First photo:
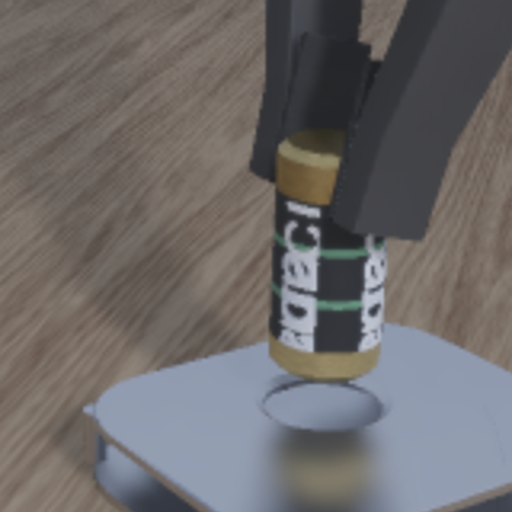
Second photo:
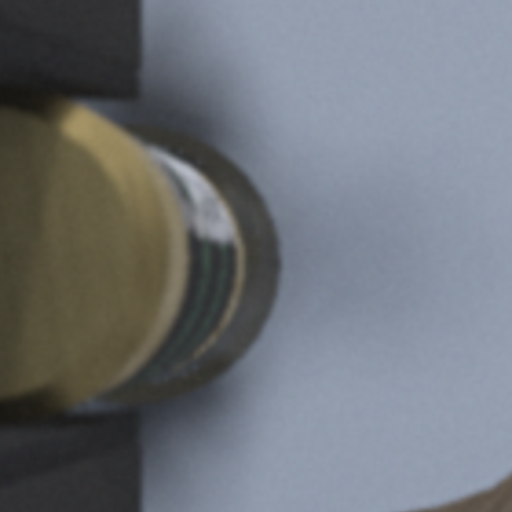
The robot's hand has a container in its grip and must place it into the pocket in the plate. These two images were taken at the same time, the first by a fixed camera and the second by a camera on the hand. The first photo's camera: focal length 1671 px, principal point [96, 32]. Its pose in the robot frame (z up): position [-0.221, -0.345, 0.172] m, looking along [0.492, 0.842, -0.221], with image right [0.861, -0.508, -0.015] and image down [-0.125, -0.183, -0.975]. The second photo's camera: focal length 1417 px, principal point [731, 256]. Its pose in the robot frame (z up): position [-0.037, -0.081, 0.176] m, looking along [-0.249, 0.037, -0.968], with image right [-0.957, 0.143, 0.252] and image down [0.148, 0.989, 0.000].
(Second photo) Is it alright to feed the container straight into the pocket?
Yes. It's lined up and straight, so slide it straight in.
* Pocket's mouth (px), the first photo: [322, 399]
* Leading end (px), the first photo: [323, 363]
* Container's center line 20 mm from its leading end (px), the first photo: [328, 274]
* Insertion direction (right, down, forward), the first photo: [0.02, 0.98, 0.22]
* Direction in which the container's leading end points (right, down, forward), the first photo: [-0.02, 0.97, 0.23]
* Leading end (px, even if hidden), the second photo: [122, 264]
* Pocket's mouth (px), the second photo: [135, 264]
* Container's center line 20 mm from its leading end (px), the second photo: [76, 260]
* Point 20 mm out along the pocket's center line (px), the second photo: [101, 265]
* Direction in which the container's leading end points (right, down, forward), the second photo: [-0.22, 0.02, 0.97]
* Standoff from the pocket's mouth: 8.3 mm
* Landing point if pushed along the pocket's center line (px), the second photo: [135, 263]
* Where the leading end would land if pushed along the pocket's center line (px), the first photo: [322, 399]
